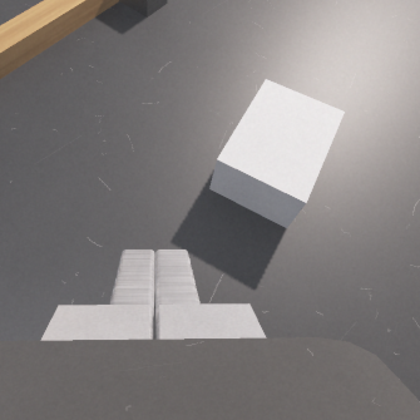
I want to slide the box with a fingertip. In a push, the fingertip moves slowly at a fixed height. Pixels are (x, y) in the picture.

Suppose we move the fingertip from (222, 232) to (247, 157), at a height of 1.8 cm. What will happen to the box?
It slides, and turns clockwise by about 10° (seen from above).

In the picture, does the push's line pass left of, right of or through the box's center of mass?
Left of it

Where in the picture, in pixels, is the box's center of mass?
(276, 150)

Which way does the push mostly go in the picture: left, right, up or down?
up
